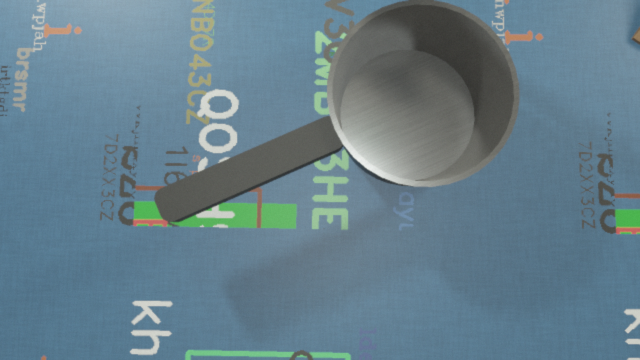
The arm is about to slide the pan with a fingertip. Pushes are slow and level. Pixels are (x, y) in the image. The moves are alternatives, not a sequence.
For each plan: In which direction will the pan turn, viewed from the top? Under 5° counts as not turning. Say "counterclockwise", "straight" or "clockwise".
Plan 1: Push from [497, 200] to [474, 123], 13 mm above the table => counterclockwise
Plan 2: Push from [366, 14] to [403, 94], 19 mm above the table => clockwise
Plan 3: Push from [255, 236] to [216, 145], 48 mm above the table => clockwise
